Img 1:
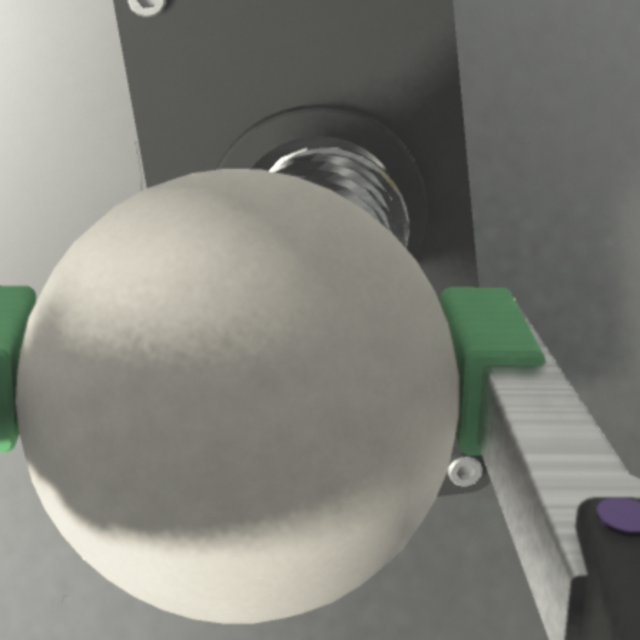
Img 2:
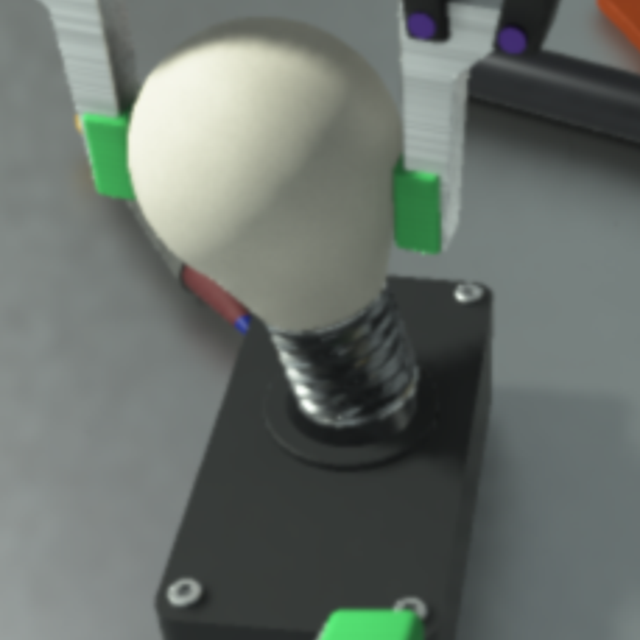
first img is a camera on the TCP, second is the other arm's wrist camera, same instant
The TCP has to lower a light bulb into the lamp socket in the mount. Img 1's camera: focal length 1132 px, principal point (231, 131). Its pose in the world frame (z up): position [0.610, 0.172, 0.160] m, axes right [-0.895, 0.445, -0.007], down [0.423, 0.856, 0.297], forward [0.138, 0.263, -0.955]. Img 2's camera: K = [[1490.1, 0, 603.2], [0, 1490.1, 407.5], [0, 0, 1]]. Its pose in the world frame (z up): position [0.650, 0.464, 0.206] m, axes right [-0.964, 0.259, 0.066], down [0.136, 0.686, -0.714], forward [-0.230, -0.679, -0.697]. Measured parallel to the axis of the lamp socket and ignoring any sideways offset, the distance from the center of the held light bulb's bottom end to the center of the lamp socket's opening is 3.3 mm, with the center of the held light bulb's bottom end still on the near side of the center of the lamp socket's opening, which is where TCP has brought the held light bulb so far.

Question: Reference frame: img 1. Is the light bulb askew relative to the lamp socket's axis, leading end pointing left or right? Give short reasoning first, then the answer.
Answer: Leading end at (332, 220)
50 mm back along its center line: (251, 361)
If it were straight, that would be at (365, 378)
The difference has a component of 108.2 px left
At about 8.42 px/mm, that's 108.2 / 8.42 = 12.9 mm
Its tail end leans asin(12.9 / 50) = 15° that way, so its leading end points right
Answer: right
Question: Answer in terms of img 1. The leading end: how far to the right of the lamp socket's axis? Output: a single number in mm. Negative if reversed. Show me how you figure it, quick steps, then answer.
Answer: Leading end at (332, 220), lamp socket at (317, 214)
Gap along the axis ≈ 3.3 mm
Pushed straight in, it lands at (330, 212)
Its miss has a component of 13.4 px right
Scale that way ≈ 6.15 px/mm
Offset = 13.4 / 6.15 = 2.2 mm
Answer: 2.2
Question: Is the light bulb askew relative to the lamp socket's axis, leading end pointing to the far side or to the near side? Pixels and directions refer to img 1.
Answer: far side
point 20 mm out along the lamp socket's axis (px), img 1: (326, 265)
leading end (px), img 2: (361, 390)
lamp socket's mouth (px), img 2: (351, 401)
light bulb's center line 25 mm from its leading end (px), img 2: (323, 293)
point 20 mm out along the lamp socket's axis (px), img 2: (346, 329)
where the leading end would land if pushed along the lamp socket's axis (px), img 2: (362, 401)
